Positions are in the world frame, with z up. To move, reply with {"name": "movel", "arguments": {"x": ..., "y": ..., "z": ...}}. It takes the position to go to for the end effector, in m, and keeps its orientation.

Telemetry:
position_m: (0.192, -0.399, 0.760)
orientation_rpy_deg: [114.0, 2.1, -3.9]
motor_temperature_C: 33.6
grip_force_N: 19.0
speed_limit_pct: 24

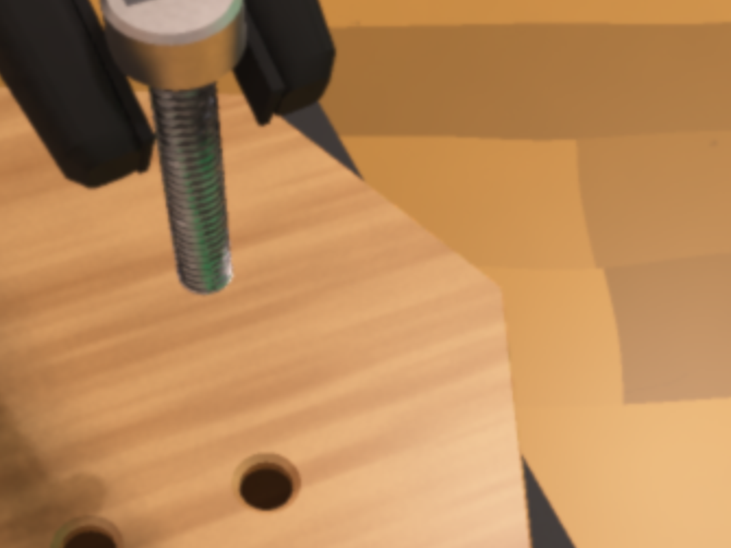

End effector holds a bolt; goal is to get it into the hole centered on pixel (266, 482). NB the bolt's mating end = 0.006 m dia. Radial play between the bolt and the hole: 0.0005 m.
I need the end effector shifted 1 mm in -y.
{"name": "movel", "arguments": {"x": 0.192, "y": -0.400, "z": 0.760}}
